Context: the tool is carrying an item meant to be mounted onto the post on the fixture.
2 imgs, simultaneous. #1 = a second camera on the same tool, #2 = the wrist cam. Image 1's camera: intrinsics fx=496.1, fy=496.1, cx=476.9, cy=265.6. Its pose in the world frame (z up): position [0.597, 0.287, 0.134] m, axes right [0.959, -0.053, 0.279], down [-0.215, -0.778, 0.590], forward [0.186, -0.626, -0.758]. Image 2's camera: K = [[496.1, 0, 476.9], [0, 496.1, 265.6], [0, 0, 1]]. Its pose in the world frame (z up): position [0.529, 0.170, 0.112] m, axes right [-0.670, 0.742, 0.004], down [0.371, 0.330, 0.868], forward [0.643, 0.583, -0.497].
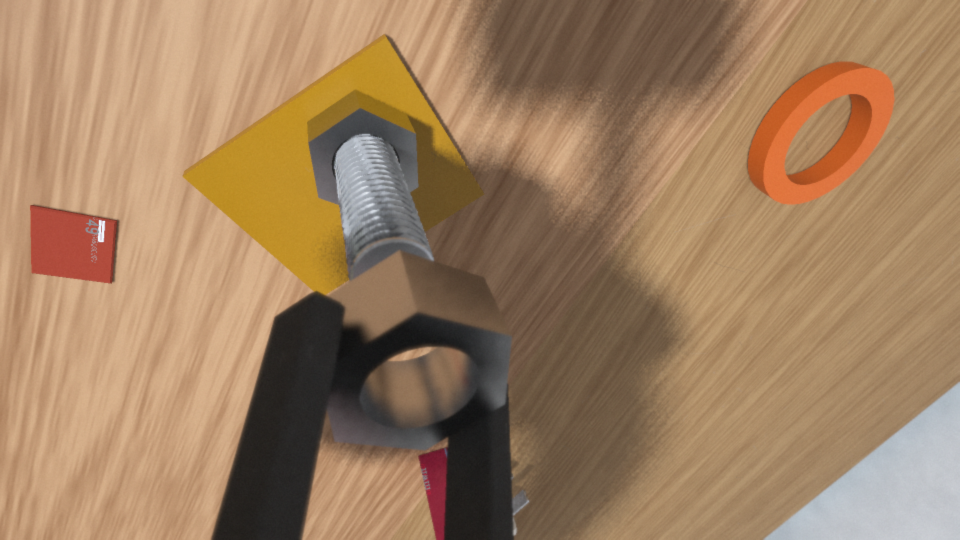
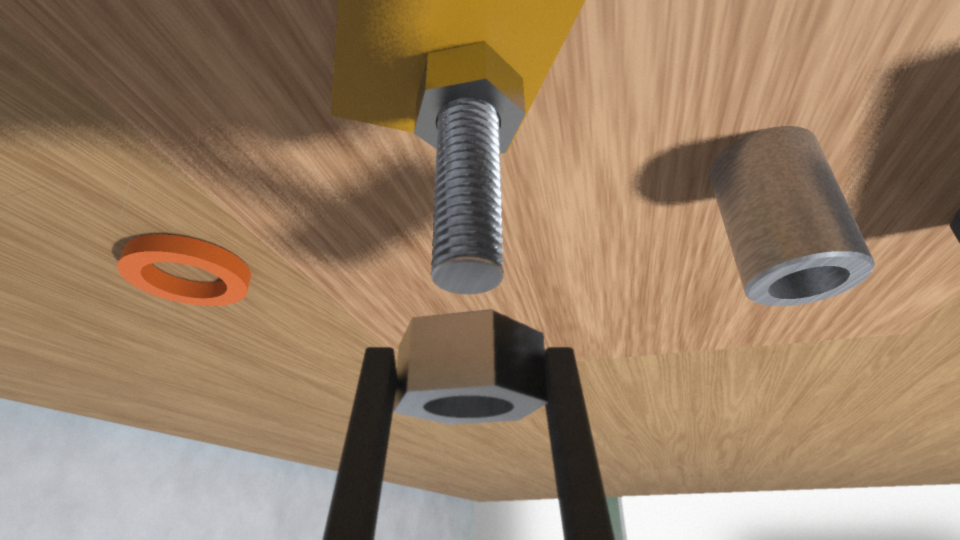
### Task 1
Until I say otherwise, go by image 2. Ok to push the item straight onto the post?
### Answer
Yes. It's lined up and straight, so push it straight on.
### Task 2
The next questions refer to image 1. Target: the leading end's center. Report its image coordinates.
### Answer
[405, 324]
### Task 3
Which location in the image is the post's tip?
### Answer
[394, 275]
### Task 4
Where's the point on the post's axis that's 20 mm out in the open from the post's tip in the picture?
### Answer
[414, 355]
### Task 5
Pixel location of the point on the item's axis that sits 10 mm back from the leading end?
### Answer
[416, 370]
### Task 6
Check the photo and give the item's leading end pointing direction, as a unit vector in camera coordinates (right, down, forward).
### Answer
[-0.28, -0.59, 0.76]
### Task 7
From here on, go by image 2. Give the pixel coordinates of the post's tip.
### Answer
[467, 279]
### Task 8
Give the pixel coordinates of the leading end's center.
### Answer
[468, 338]
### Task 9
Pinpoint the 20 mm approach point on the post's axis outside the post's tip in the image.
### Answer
[466, 371]
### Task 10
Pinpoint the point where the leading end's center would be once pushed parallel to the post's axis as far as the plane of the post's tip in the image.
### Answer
[469, 279]
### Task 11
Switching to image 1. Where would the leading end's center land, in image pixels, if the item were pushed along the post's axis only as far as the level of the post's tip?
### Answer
[392, 274]
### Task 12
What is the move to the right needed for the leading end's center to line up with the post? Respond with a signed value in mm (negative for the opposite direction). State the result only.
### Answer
0.1
